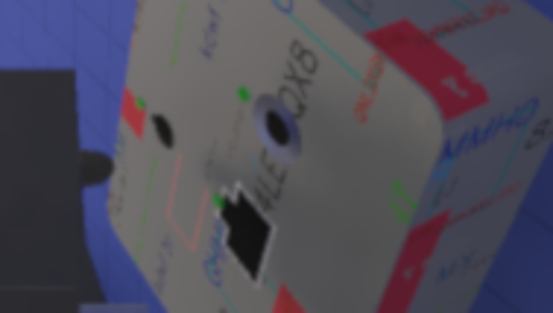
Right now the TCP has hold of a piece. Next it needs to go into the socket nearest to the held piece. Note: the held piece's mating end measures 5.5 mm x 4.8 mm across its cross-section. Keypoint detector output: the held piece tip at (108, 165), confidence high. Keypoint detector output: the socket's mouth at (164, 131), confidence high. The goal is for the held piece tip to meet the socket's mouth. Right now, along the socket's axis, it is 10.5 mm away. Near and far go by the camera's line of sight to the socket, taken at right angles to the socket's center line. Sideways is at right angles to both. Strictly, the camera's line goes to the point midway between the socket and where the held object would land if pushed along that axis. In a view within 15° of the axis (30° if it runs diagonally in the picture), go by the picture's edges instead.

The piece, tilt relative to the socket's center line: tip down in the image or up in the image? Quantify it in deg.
9 degrees down

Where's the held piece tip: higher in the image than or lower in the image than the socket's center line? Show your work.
Tip at (108, 165), socket at (164, 131)
Gap along the axis ≈ 10.5 mm
Pushed straight in, it lands at (168, 141)
Its miss has a component of 11.1 px down in the image
Scale that way ≈ 7.09 px/mm
Offset = 11.1 / 7.09 = 1.6 mm
=> lower

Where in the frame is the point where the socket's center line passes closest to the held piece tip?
(104, 154)

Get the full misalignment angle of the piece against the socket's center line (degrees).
18
